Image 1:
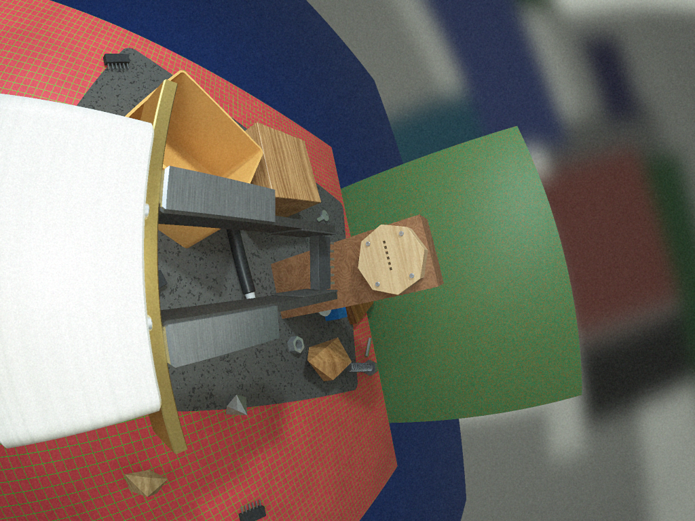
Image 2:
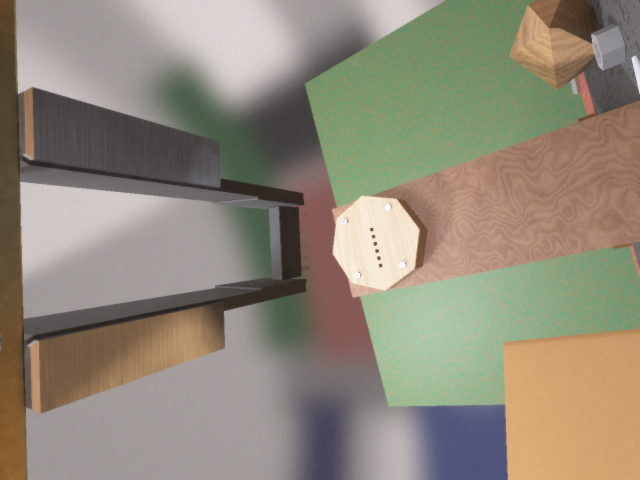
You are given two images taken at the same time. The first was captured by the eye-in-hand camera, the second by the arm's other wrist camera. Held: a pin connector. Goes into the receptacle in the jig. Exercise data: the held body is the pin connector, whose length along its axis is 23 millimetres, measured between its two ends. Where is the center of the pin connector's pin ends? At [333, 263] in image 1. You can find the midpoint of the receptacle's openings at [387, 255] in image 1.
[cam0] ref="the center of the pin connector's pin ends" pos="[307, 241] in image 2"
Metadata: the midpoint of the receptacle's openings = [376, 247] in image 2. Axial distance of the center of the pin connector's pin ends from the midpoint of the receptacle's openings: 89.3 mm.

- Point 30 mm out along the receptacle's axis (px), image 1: [374, 254]
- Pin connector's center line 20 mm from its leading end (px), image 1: [316, 262]
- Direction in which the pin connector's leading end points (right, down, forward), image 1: [0.44, 0.02, 0.90]
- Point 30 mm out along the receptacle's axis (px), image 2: [355, 249]
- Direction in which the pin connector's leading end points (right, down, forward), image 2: [0.57, -0.04, 0.82]
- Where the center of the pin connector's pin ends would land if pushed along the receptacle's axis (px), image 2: [382, 238]
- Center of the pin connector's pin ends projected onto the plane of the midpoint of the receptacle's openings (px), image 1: [382, 262]
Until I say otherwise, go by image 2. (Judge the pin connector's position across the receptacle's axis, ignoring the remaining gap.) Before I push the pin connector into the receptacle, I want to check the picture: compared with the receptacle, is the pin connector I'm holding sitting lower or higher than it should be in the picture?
higher
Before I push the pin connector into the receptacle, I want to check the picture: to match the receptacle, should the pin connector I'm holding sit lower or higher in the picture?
lower
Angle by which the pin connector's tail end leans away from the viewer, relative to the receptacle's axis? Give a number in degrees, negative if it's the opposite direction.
2
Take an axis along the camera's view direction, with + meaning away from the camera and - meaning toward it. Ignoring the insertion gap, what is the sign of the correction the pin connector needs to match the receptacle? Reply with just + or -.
+
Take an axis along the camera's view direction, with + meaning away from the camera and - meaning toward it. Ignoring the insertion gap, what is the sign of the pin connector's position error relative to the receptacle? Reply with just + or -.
-
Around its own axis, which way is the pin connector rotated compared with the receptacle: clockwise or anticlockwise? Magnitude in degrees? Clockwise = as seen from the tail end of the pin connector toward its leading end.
Clockwise, 13°
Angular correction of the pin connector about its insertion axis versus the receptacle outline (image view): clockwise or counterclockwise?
counterclockwise
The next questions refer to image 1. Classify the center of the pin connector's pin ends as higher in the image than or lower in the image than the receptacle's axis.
Lower
